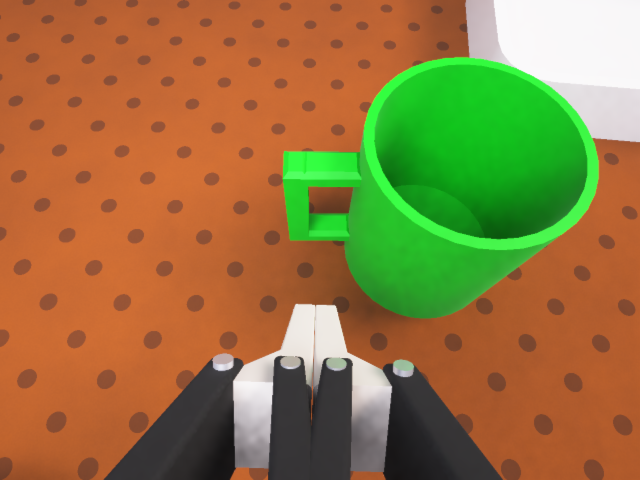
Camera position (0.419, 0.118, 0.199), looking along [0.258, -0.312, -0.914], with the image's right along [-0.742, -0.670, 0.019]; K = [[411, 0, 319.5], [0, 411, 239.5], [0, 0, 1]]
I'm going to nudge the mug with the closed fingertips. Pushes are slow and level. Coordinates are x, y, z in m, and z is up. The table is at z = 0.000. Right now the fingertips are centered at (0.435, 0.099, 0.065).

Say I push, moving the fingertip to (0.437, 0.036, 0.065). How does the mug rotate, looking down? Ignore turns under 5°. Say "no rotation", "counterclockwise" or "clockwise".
no rotation
